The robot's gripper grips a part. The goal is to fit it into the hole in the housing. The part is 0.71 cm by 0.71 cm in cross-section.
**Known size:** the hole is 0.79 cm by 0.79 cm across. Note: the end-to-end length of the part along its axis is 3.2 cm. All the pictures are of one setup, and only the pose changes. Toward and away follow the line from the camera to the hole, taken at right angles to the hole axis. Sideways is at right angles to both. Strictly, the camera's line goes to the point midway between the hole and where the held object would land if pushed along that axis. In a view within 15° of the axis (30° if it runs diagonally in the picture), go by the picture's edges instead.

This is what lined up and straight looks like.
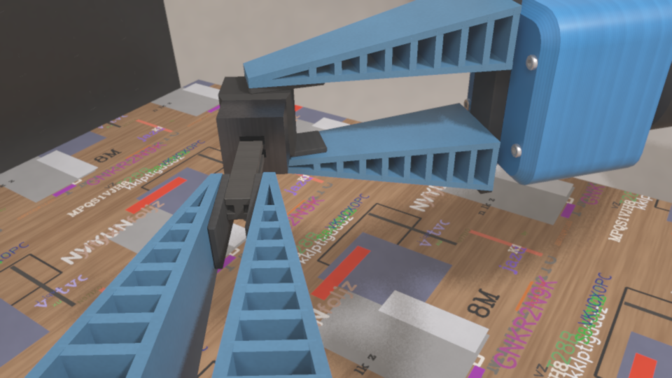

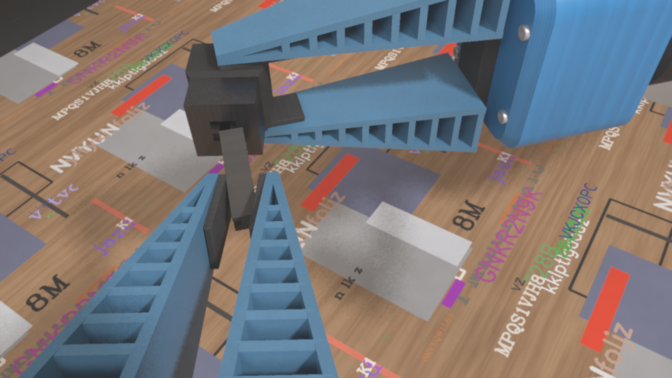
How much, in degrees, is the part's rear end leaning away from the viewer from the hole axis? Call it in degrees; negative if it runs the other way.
4
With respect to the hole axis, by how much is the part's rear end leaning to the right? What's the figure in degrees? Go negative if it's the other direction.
13
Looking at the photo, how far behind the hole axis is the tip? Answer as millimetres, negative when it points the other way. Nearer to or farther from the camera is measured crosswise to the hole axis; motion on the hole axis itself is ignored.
0.4
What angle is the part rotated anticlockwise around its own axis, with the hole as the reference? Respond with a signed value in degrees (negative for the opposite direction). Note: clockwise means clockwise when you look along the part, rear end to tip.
0
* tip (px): (232, 136)

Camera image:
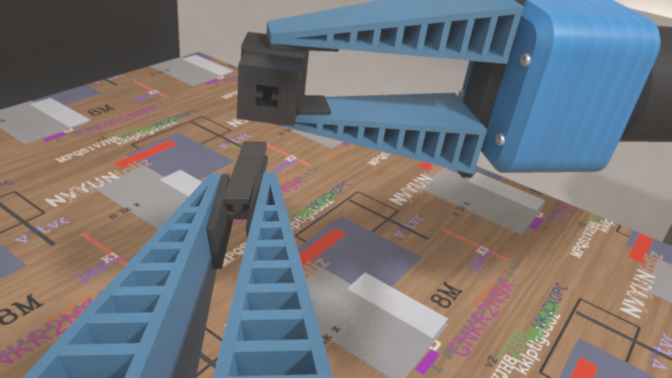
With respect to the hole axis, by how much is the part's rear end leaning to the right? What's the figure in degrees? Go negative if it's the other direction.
0
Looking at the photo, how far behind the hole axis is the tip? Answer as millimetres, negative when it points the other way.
5.9
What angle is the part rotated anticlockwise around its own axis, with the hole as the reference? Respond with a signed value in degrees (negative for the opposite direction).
8
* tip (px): (256, 151)

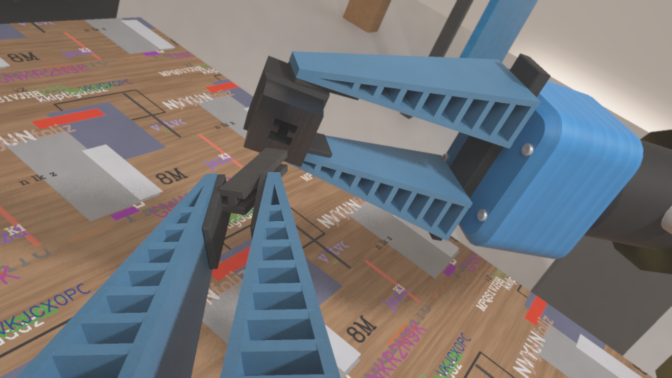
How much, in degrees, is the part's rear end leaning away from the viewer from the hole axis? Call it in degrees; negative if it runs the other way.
-5
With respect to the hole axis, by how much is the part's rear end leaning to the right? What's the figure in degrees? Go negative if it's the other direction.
-19
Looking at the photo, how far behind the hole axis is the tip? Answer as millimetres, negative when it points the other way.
3.0
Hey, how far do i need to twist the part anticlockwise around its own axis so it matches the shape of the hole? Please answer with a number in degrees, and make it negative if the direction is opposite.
-23
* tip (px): (277, 159)

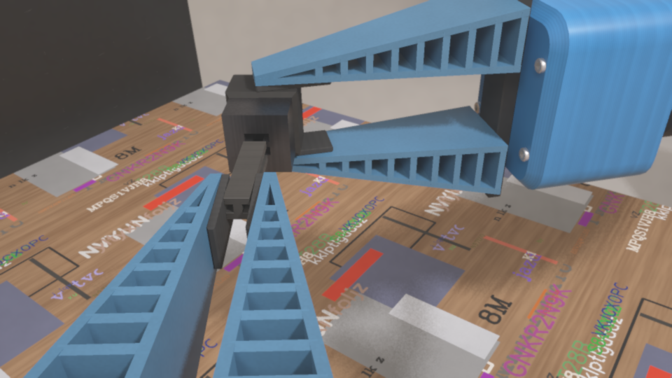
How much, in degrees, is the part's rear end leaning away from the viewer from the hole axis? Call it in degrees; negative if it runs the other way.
0
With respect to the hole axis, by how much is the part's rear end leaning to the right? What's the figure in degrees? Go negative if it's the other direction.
0
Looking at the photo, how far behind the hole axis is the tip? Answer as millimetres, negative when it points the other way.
0.0
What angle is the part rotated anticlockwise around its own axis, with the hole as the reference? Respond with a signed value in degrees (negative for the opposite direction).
0
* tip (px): (255, 151)

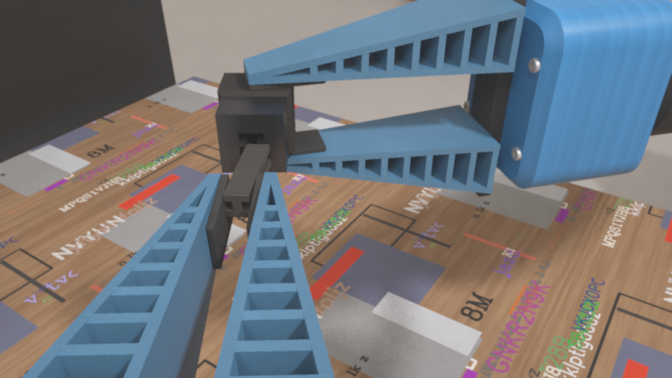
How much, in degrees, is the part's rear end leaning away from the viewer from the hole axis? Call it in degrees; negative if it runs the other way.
-2
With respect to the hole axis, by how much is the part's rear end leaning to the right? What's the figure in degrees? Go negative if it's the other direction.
-5
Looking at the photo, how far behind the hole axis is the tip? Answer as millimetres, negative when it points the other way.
2.4
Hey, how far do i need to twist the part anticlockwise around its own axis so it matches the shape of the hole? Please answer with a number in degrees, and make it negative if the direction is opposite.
-1
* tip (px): (259, 154)

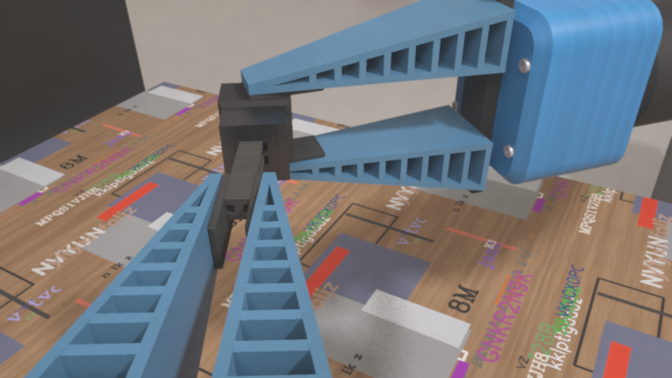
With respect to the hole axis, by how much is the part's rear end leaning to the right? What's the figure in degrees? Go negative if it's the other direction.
-4
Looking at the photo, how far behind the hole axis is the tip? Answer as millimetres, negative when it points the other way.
-1.4
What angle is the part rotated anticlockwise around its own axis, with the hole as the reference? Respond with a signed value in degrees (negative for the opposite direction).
1
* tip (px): (252, 150)

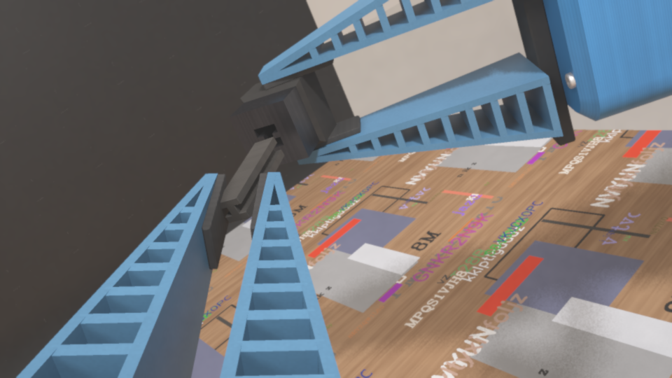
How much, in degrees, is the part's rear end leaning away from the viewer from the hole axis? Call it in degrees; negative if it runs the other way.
4
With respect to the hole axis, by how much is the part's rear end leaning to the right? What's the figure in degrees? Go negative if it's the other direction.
5
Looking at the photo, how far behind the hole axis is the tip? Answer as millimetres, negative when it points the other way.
-3.0
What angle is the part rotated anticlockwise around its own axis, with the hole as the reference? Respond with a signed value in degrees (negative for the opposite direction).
3
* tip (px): (269, 148)
